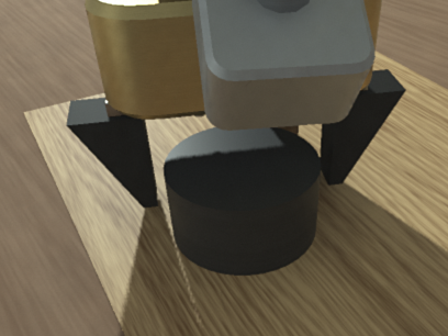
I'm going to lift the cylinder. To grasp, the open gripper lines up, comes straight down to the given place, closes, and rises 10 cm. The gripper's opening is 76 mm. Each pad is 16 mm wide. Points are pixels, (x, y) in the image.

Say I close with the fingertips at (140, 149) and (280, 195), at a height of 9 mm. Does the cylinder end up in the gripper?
No
